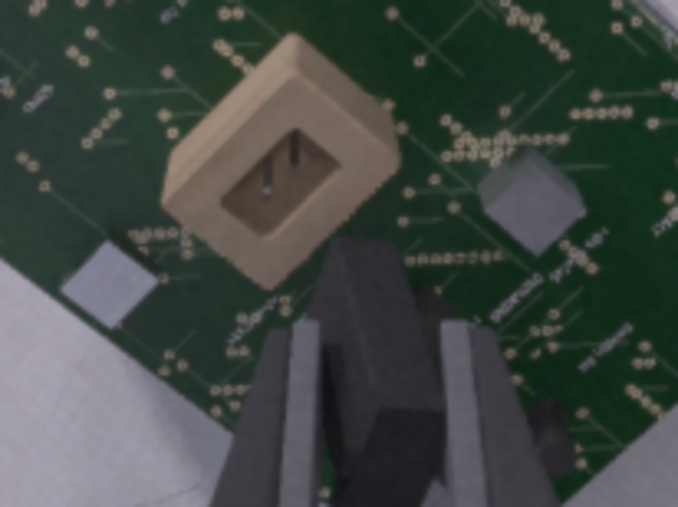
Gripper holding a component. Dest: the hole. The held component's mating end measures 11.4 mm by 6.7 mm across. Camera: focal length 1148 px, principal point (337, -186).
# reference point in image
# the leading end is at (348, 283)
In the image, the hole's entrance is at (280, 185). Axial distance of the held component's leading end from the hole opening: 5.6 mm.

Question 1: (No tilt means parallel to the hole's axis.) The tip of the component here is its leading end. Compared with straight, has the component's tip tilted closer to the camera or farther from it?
Closer to the camera.

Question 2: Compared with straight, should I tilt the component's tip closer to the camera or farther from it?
Farther from the camera.

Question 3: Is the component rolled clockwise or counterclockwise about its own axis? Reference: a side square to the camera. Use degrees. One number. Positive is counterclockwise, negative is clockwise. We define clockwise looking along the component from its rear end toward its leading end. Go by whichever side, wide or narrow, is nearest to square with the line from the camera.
-28

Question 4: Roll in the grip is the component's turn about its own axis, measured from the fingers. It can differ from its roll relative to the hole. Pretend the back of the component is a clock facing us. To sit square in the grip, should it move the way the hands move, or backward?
It should move backward, 19°.

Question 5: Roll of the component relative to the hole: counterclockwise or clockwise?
Counterclockwise

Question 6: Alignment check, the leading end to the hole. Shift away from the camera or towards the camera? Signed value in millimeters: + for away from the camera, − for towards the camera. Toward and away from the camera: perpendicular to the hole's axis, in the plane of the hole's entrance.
-7.7

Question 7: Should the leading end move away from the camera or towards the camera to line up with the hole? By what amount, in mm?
Towards, 7.7 mm

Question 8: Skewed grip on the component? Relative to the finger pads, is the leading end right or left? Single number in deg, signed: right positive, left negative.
-12

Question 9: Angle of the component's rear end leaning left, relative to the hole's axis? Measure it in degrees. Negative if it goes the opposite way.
-8

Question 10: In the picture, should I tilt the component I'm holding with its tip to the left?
No
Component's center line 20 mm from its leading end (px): (394, 460)
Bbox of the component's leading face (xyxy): [300, 233, 397, 331]
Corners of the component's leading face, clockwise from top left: (333, 233), (397, 241), (363, 331), (300, 325)
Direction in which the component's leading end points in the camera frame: [-0.18, -0.36, 0.91]
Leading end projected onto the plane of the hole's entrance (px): (346, 249)
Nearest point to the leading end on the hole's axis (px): (280, 216)
